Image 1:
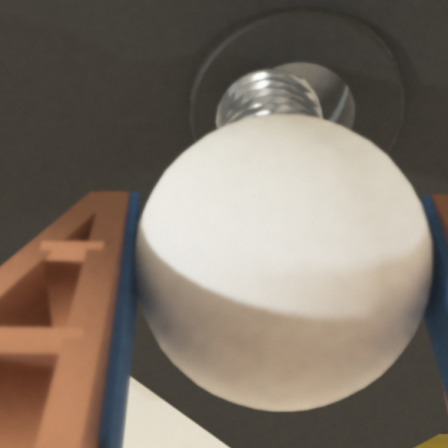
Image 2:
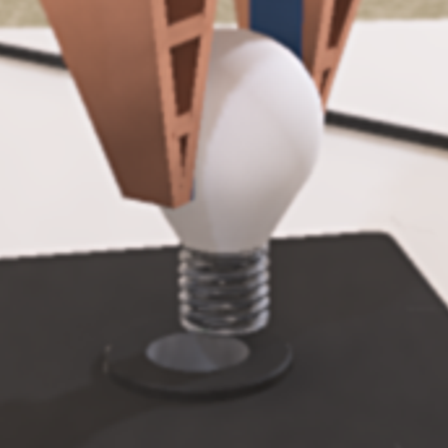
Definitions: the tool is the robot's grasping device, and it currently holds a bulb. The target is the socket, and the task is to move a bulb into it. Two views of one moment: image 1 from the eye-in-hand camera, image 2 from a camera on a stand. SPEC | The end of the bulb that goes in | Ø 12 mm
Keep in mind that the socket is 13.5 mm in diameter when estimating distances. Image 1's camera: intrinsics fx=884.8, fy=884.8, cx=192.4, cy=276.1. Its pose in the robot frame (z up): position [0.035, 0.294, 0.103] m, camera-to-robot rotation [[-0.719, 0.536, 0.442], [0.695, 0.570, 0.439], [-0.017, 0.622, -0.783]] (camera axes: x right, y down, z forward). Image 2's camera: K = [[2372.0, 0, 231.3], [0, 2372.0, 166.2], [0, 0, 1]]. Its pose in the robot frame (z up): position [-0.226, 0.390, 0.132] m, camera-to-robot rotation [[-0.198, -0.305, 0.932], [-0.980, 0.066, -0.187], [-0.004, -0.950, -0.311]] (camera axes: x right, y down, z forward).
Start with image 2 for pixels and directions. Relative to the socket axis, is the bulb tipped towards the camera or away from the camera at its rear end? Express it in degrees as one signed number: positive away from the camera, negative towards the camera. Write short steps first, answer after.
If it were straight, the bulb would be seen about 68° from end-on
It's seen about 69° from end-on
Its rear end leans 69 - 68 = 1° away from the camera, so its leading end points towards the camera
Answer: 1
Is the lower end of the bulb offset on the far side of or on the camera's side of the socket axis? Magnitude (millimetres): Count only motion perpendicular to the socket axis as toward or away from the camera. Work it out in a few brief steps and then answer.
Image 2: leading end at [224, 322], socket at [197, 351]
Image 1: leading end at [269, 115], socket at [296, 116]
Let g be the gap along the axis, d the offset away from image 2's camera, and s the offset to the right in image 2
s ≈ 3.5 mm
In image 2 it looks 3.8 mm out along the axis: 0.92 g + 0.38 d = 3.8
In image 1 it looks -3.0 mm across the axis (right is positive): -0.93 d - 0.36 s = -3.0
Solving: g = 3.4 mm, d = 1.9 mm
Answer: 1.9 mm to the far side
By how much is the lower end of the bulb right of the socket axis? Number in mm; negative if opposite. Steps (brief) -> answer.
Leading end at [224, 322], socket at [197, 351]
Gap along the axis ≈ 3.3 mm
Pushed straight in, it lands at [224, 345]
Its miss has a component of 26.3 px right
Scale that way ≈ 7.49 px/mm
Offset = 26.3 / 7.49 = 3.5 mm
Answer: 3.5
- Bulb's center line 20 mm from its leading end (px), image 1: [277, 216]
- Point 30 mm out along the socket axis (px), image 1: [321, 276]
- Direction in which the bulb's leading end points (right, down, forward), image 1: [0.03, -0.62, 0.78]
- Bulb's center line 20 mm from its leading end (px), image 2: [223, 179]
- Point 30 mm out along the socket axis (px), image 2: [195, 136]
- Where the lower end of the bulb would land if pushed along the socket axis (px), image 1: [267, 101]
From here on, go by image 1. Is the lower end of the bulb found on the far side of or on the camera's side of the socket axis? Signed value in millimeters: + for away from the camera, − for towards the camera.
-2.5
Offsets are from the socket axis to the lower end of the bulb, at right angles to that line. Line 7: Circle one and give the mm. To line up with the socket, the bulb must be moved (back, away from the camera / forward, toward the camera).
Back, away from the camera, 2.5 mm
